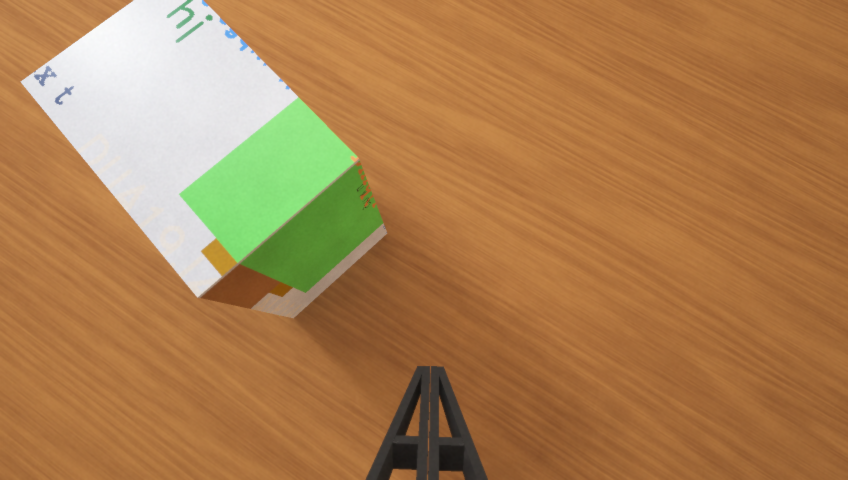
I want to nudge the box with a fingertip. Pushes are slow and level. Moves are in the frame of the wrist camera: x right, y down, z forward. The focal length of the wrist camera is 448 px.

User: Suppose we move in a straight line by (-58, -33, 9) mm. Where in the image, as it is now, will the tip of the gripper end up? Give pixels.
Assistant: (232, 252)

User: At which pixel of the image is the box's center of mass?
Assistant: (244, 174)

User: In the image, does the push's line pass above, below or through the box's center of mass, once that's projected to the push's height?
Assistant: Below it

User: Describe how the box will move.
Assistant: It slides, and turns clockwise by about 10° (seen from above).

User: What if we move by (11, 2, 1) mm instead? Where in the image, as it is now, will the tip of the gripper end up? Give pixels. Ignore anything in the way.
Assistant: (468, 381)
